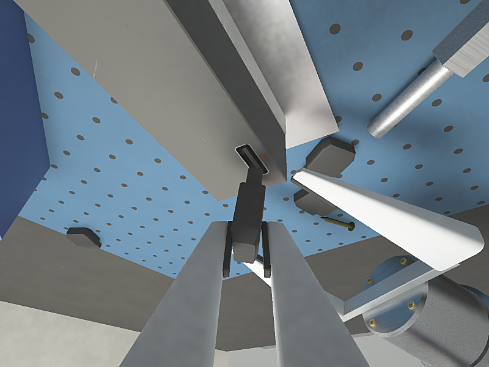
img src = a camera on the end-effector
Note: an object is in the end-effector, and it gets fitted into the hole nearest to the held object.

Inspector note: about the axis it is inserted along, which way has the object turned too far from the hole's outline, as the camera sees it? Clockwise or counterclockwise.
clockwise
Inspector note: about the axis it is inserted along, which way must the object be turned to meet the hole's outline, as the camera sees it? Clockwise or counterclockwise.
counterclockwise
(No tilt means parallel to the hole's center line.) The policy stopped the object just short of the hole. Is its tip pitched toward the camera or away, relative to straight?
Its tip is pitched toward the camera.
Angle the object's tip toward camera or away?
away
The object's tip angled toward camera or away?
toward
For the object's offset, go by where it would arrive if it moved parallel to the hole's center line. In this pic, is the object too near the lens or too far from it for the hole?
Too far
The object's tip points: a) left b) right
b
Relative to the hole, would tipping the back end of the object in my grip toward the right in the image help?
Yes
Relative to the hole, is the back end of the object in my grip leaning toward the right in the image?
No
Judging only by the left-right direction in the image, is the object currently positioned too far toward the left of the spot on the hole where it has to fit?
No
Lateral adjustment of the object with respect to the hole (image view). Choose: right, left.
Left
